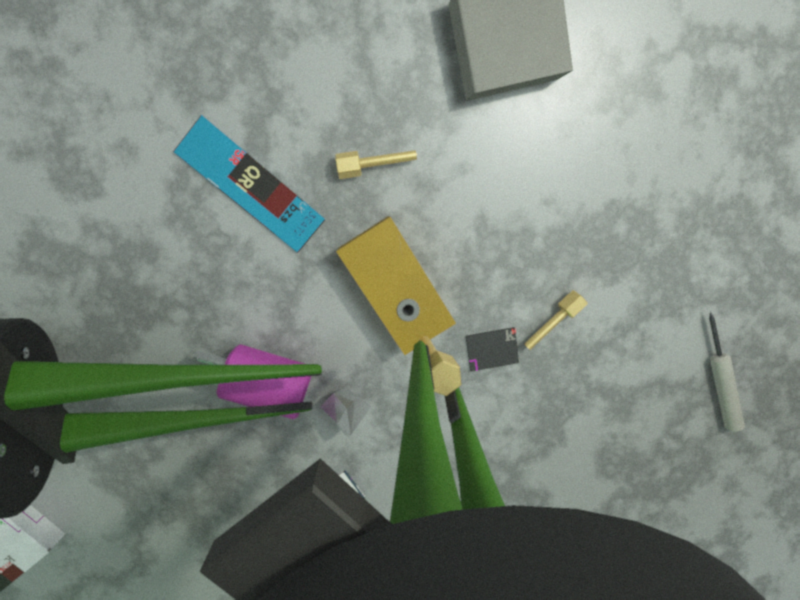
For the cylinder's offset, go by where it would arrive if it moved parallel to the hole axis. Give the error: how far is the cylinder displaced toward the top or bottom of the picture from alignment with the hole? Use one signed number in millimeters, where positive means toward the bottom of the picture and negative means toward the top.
+2 mm

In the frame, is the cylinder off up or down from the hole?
down

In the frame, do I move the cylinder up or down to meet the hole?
up

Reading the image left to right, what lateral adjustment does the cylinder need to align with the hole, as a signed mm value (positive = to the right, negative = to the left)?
-2 mm

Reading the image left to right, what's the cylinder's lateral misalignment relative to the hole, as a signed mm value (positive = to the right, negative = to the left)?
+2 mm

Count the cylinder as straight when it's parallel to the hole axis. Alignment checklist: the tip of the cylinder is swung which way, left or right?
left

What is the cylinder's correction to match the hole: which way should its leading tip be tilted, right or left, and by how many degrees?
Right, 1.7 degrees

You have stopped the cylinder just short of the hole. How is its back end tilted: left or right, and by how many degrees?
Right, 1.7°
